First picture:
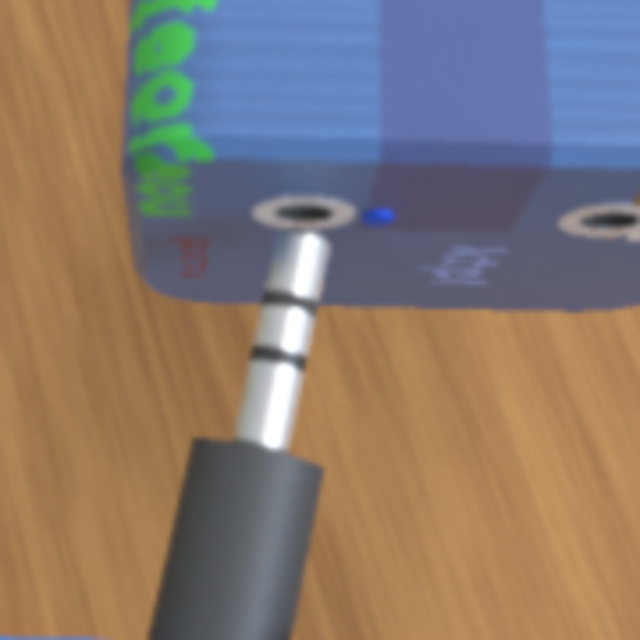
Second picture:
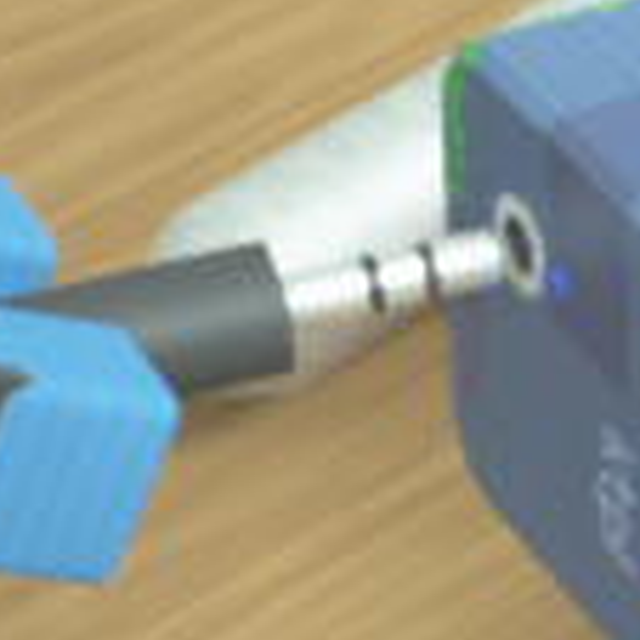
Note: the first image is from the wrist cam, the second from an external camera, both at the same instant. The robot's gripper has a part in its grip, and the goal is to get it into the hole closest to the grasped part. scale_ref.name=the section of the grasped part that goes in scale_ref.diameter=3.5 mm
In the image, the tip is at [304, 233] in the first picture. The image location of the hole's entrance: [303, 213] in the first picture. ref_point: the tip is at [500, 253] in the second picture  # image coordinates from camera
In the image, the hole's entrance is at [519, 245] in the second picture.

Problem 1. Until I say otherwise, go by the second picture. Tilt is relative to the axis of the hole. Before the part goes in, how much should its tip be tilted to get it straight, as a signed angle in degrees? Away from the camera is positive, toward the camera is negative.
+12°

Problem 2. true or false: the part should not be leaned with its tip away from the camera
false

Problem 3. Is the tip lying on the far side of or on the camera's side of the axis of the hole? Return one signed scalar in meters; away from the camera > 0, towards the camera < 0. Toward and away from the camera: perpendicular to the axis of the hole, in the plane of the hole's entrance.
0.0000

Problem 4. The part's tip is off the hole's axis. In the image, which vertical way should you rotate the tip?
Up

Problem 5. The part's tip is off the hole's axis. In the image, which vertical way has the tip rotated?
Down
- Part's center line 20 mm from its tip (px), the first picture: [236, 555]
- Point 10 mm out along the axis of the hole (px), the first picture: [303, 368]
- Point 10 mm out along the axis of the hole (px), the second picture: [371, 289]
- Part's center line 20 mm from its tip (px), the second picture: [181, 327]
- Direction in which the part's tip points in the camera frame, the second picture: [0.96, -0.22, 0.15]
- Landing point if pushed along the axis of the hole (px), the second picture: [519, 248]
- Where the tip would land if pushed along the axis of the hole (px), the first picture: [304, 213]
